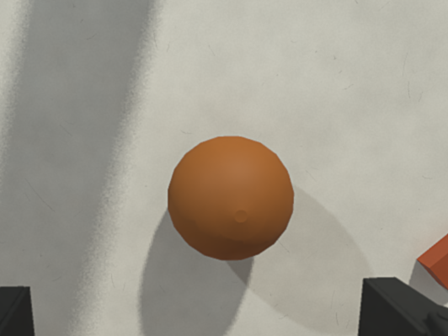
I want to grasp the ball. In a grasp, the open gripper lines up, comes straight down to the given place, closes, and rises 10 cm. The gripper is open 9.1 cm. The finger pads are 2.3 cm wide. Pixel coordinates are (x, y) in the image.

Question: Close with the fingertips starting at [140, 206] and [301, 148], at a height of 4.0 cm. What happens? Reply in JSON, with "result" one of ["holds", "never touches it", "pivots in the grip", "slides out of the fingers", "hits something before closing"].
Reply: {"result": "holds"}
